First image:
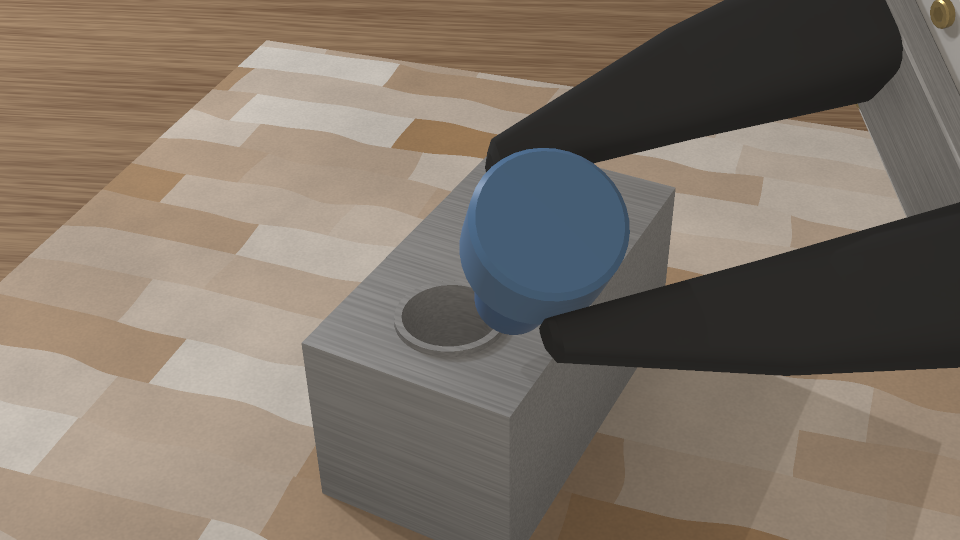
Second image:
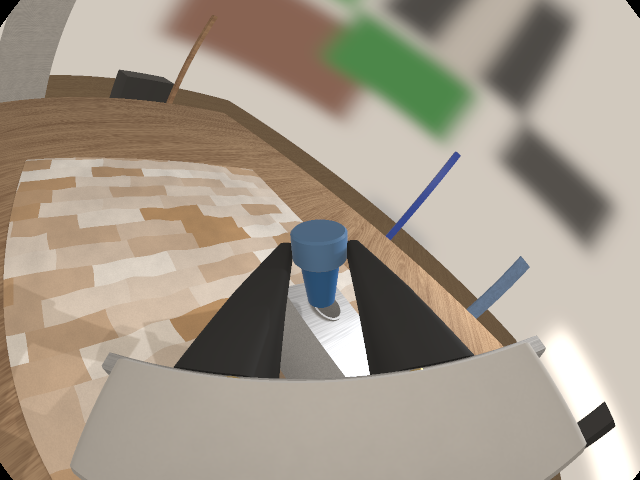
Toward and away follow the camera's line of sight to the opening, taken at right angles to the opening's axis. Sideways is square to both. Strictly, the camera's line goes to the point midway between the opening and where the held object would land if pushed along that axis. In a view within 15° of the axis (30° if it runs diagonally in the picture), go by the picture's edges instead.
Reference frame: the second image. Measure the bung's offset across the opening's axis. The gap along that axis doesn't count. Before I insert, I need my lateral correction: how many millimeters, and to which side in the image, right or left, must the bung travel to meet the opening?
5 mm, right

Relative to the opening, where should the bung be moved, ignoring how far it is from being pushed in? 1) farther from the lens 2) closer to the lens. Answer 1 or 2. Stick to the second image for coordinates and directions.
1

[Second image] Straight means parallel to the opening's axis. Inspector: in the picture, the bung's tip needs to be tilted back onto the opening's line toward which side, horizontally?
Left

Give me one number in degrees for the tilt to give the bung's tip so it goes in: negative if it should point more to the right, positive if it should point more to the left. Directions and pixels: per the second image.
+32°
